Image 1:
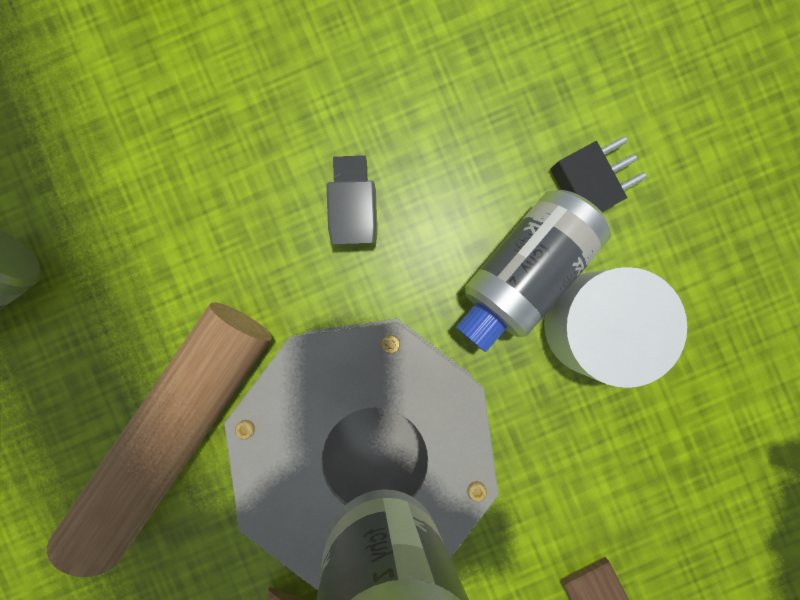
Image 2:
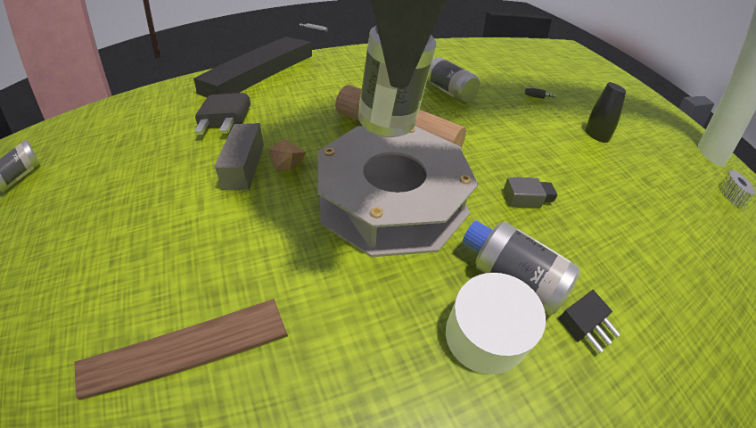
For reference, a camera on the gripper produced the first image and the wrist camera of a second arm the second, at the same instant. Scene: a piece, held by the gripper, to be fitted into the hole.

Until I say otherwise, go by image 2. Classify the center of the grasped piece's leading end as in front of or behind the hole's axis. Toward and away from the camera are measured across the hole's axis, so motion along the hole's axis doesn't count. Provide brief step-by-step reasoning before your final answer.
Image 2: leading end at [386, 121], hole at [395, 170]
Image 1: leading end at [381, 545], hole at [374, 461]
Let g be the gap along the axis, d the offset away from image 2's camera, and s the offset to the right in image 2
s ≈ -6.8 mm
In image 2 it looks 24.4 mm out along the axis: 0.78 g + 0.62 d + 0.01 s = 24.4
In image 1 it looks 5.0 mm across the axis (right is positive): -1.0 d - 0.1 s = 5.0
Solving: g = 34.8 mm, d = -4.3 mm
Final answer: in front

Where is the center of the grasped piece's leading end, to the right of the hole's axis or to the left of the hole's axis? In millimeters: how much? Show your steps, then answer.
Leading end at [386, 121], hole at [395, 170]
Gap along the axis ≈ 34.8 mm
Pushed straight in, it lands at [382, 174]
Its miss has a component of 12.1 px to the left
Scale that way ≈ 1.78 px/mm
Offset = 12.1 / 1.78 = 6.8 mm
Final answer: left, 6.8 mm

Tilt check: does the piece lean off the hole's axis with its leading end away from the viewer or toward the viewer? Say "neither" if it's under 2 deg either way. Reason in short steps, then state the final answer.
Leading end at [386, 121]
20 mm back along its center line: [392, 88]
If it were straight, that would be at [388, 85]
The difference has a component of 2.1 px toward the viewer
At about 0.91 px/mm, that's 2.1 / 0.91 = 2.3 mm
Its back end leans asin(2.3 / 20) = 7° that way, so its leading end points away from the viewer
Final answer: away
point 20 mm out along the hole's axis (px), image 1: [370, 489]
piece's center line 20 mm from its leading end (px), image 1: [389, 597]
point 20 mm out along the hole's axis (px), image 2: [397, 141]
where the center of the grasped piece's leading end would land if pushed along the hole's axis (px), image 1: [386, 481]

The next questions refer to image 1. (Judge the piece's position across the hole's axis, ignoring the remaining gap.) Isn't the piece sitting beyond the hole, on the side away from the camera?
Yes

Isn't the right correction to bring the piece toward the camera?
Yes
